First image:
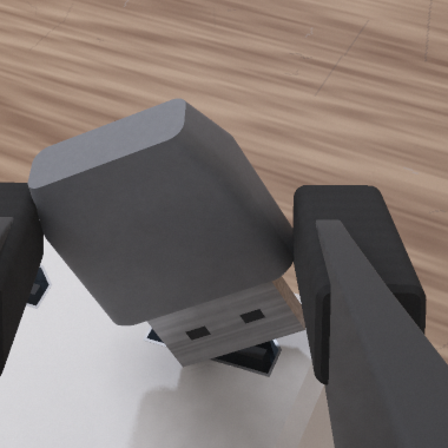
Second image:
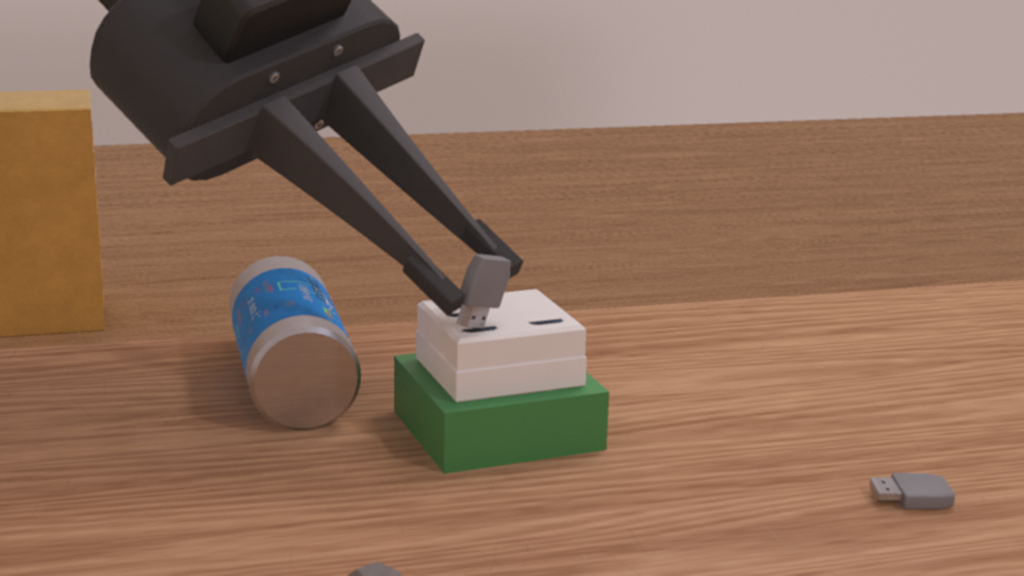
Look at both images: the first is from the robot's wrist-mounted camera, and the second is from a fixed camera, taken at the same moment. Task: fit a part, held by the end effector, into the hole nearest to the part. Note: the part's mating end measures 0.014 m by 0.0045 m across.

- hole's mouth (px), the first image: (215,336)
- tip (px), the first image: (244,333)
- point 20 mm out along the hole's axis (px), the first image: (173,218)
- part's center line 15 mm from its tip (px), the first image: (176,239)
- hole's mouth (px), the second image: (480,329)
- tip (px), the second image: (471,326)
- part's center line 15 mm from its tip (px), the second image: (482,290)
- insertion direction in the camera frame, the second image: [-0.02, 0.95, 0.32]
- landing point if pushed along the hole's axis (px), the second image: (471,330)
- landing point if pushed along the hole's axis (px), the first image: (248,344)

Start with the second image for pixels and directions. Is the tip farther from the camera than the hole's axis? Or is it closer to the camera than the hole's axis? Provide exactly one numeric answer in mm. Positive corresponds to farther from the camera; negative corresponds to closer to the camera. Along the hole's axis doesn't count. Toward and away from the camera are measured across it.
-1.5

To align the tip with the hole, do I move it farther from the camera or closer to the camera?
farther

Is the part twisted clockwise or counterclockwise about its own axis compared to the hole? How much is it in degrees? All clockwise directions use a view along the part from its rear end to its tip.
25 degrees counterclockwise

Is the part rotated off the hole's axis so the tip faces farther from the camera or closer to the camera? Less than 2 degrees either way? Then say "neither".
closer

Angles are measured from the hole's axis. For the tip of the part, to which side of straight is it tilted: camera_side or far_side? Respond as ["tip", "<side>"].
["tip", "camera_side"]

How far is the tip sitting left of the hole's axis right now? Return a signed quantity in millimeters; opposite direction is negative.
3.5

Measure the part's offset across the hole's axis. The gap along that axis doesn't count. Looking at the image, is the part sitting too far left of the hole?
Yes

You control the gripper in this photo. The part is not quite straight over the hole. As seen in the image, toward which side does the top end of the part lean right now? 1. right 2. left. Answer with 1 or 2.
1

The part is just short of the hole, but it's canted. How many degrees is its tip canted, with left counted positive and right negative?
+16°
